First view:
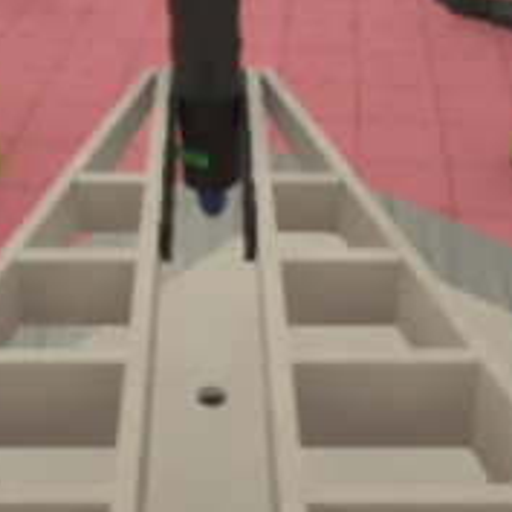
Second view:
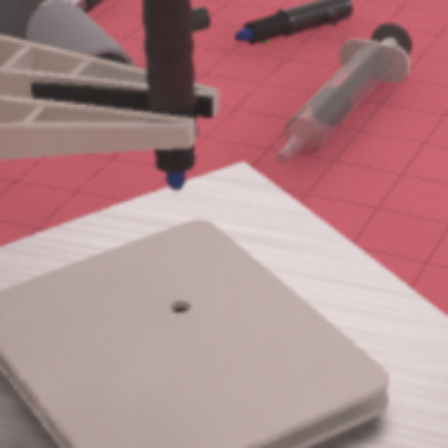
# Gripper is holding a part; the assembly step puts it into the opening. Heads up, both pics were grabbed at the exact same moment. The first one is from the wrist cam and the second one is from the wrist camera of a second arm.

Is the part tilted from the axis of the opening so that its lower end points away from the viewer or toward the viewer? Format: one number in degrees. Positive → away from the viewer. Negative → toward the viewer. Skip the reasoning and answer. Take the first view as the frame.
-0.3
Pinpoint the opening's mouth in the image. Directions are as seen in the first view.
(211, 396)
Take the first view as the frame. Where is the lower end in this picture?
(213, 212)
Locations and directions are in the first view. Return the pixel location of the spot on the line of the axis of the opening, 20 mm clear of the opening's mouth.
(211, 276)
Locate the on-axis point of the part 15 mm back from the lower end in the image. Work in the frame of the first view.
(208, 110)
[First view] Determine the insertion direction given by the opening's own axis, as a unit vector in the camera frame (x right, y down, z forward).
[0.00, 0.93, 0.38]
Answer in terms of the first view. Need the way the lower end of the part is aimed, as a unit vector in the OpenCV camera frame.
[0.04, 0.93, 0.37]
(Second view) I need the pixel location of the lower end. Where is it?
(176, 187)
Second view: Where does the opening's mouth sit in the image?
(180, 306)
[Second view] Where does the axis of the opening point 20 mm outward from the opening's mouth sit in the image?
(173, 225)
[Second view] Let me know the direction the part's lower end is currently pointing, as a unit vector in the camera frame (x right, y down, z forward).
[0.00, 0.72, 0.69]
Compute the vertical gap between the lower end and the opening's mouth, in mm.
29.0
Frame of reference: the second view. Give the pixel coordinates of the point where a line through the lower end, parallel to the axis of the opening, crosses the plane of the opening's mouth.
(186, 308)
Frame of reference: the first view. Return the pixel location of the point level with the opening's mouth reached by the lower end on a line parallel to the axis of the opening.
(212, 388)
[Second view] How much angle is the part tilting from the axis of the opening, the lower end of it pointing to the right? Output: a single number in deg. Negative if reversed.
-1.2
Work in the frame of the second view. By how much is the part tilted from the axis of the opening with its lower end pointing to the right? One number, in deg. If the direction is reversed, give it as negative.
-1.2
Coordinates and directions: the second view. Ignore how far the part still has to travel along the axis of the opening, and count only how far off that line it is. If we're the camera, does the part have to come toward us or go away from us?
away from us
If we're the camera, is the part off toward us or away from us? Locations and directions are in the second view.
toward us
